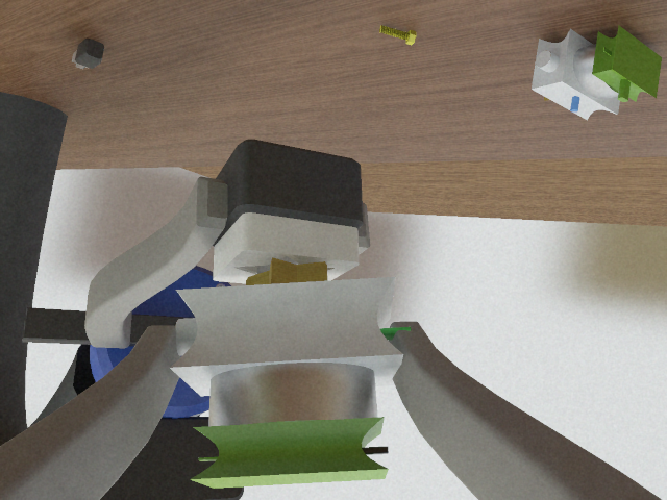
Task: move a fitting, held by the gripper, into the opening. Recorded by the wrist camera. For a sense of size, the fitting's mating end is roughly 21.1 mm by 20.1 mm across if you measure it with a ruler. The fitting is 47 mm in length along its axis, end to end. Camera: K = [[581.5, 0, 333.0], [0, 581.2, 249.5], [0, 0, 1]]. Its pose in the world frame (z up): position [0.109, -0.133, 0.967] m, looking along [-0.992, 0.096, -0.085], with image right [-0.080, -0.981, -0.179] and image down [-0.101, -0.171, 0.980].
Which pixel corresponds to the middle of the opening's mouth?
[283, 272]
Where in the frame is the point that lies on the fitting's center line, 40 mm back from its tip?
[293, 446]
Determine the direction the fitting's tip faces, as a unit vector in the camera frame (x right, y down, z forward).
[-0.05, -0.89, 0.45]
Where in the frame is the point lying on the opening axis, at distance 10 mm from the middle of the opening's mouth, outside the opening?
[283, 311]
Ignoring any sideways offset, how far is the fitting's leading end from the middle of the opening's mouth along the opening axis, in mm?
2 mm
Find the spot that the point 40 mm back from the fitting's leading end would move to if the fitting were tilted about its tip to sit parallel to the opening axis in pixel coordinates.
[292, 448]
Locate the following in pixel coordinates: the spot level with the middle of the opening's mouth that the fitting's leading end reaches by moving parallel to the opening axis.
[291, 266]
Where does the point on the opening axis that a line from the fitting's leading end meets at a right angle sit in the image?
[283, 280]
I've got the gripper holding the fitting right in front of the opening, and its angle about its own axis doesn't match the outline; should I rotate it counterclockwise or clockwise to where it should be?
Rotate it 28° clockwise.
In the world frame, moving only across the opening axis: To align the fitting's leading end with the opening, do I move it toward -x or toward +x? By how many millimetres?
-x, 5 mm
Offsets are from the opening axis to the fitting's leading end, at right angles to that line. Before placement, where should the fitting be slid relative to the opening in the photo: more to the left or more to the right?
It should be slid more to the left.
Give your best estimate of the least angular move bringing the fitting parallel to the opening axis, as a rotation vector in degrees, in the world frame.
[-2, -8, -2]
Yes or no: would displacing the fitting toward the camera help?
No
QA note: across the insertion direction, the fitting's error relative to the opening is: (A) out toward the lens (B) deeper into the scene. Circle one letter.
A
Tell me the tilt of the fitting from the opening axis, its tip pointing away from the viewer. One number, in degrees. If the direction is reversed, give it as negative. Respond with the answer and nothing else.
9
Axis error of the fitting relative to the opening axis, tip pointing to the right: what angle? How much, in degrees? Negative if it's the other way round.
0
